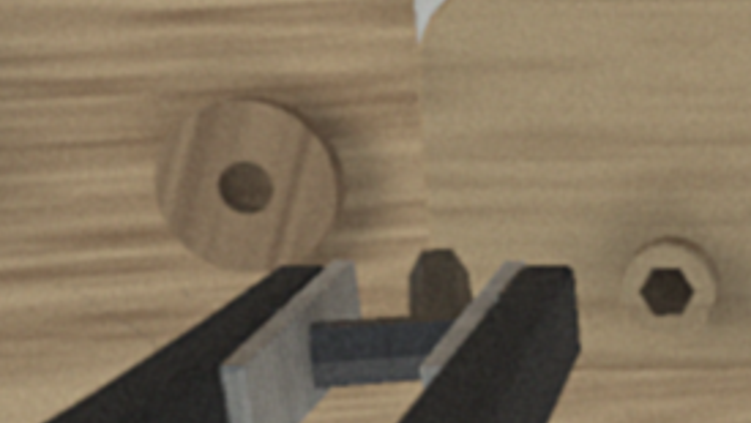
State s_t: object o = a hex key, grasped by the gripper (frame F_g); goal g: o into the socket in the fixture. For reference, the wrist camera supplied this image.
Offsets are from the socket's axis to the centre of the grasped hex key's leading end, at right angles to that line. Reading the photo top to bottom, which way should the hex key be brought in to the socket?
Toward the bottom

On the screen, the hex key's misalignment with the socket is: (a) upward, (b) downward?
(a) upward

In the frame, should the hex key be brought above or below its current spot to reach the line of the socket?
Below

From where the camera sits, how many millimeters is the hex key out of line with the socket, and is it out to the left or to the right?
24 mm, to the left

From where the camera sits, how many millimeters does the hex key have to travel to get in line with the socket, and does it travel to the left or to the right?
24 mm, to the right

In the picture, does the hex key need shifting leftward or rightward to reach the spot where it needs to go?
It needs shifting rightward.

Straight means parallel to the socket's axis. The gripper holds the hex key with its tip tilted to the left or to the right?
The tip is tilted to the left.

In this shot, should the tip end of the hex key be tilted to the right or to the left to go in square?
It should be tilted to the right.

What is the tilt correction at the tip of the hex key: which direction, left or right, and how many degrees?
Right, 18°
